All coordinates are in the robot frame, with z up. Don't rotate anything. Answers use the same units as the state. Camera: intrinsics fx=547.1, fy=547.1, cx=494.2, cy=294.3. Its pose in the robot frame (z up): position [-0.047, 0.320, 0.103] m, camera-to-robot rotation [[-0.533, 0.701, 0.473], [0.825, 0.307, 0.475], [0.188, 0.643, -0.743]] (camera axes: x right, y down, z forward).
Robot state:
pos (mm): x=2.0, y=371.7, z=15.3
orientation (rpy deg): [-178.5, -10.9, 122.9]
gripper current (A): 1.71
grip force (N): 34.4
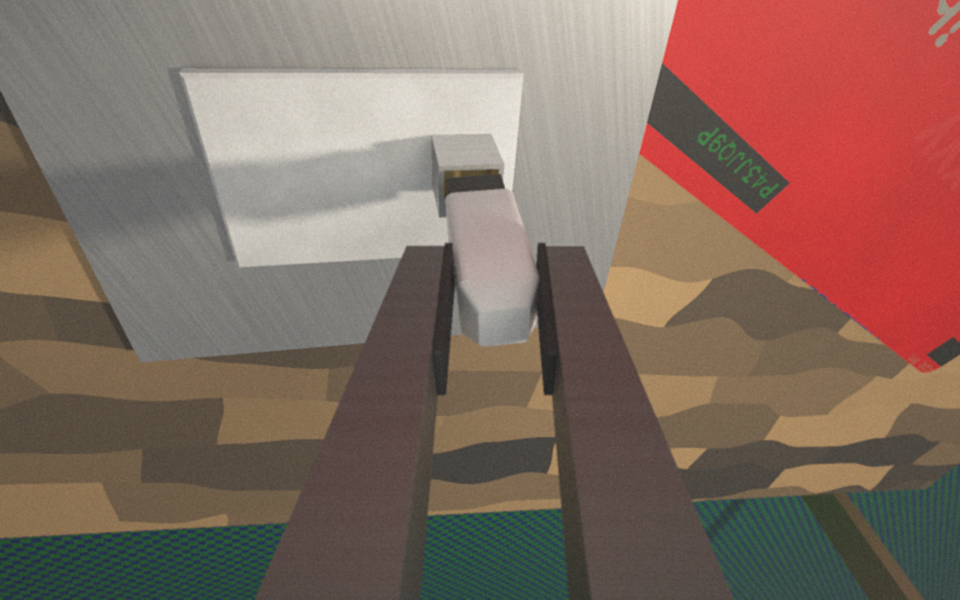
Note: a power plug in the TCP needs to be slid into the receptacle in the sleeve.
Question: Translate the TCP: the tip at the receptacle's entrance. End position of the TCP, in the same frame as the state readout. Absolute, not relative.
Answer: x=2.1, y=371.0, z=13.6
